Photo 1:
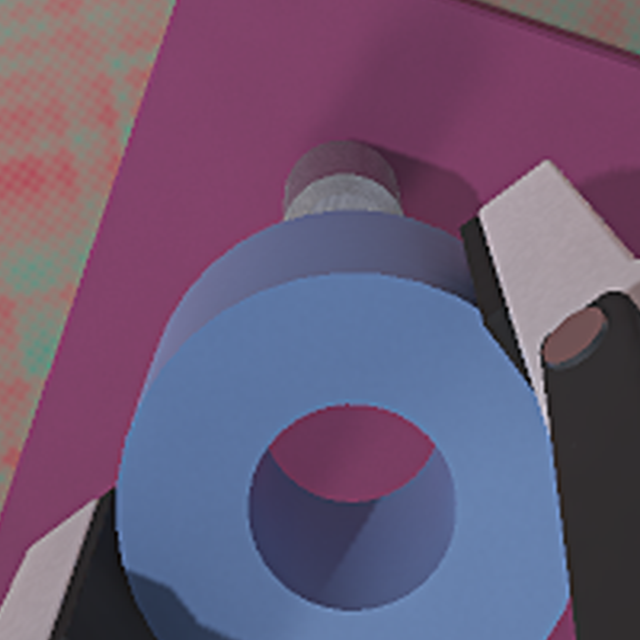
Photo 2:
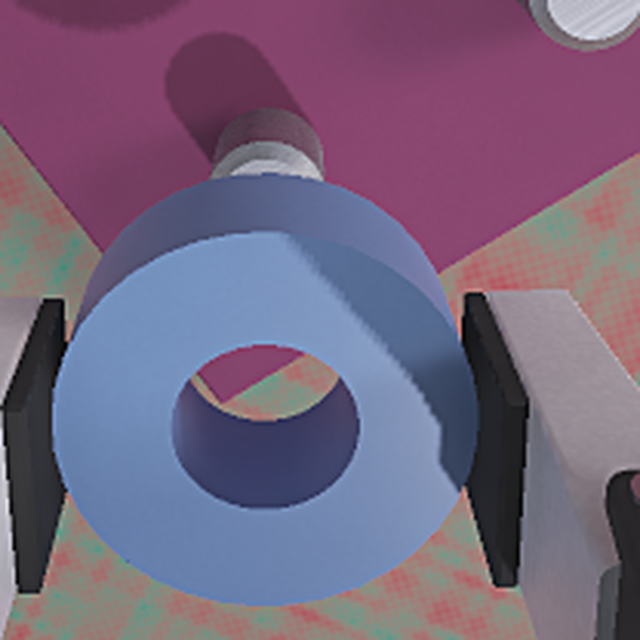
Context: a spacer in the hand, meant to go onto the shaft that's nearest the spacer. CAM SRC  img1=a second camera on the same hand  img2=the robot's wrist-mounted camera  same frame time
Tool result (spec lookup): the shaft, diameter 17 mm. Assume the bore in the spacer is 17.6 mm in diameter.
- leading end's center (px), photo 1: (351, 412)
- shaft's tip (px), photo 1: (344, 242)
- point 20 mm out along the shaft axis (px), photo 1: (349, 306)
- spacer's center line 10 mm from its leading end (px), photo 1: (352, 471)
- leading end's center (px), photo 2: (264, 347)
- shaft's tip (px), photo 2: (266, 202)
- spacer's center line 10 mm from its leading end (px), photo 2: (264, 398)
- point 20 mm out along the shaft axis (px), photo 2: (262, 262)
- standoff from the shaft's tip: 42.4 mm
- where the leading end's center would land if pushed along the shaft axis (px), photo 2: (272, 199)
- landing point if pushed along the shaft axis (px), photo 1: (341, 249)

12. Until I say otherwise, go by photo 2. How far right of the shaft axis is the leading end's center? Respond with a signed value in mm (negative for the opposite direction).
0.8

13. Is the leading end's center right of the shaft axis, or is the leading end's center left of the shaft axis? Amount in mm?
right, 0.8 mm
